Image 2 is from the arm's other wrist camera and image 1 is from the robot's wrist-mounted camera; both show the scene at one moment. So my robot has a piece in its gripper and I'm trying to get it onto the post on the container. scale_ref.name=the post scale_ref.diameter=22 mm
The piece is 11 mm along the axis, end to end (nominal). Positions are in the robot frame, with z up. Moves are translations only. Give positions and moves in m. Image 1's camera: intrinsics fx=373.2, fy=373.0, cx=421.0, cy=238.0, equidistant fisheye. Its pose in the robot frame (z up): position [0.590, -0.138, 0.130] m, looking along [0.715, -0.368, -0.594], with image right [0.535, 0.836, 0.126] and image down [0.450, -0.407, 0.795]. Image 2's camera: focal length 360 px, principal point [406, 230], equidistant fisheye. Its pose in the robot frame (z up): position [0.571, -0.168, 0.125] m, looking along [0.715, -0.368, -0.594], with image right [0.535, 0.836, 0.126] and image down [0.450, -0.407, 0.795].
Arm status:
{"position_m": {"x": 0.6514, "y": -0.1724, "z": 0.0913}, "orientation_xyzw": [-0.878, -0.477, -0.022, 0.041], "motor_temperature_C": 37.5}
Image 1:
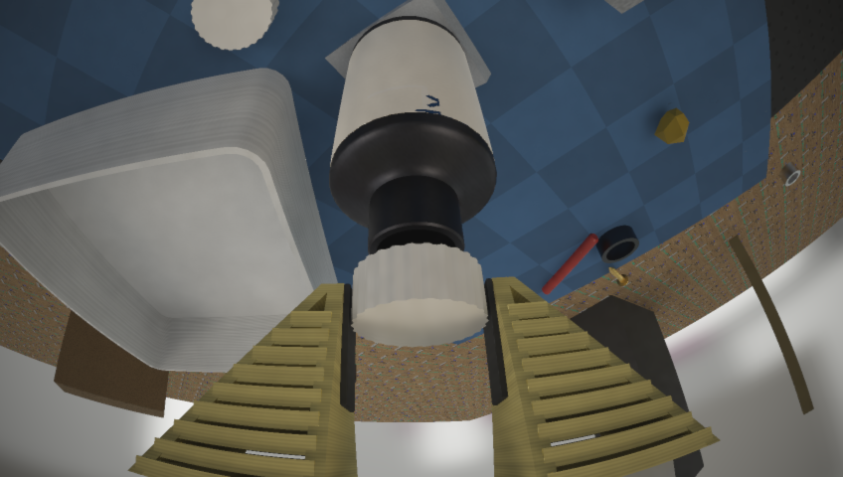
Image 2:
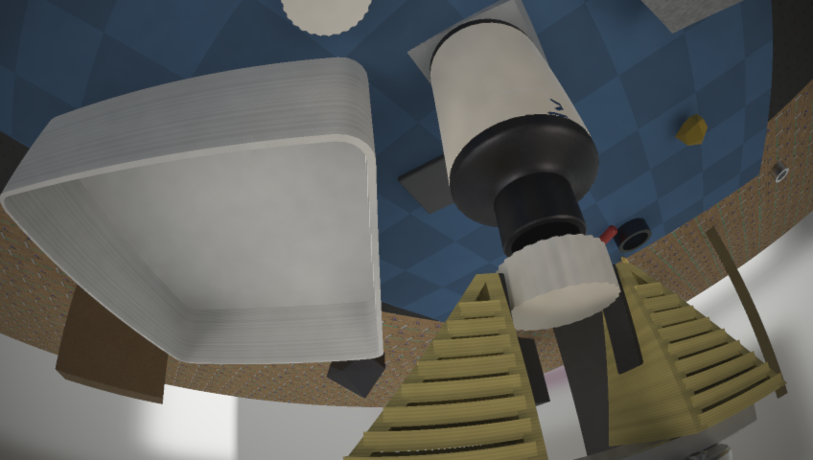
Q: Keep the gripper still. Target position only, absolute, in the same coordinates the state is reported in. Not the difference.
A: {"x": 0.6514, "y": -0.1724, "z": 0.0913}
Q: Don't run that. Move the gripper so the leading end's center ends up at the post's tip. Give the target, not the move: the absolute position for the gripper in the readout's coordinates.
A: {"x": 0.6509, "y": -0.1716, "z": 0.0851}
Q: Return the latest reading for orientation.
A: [-0.878, -0.477, -0.022, 0.041]
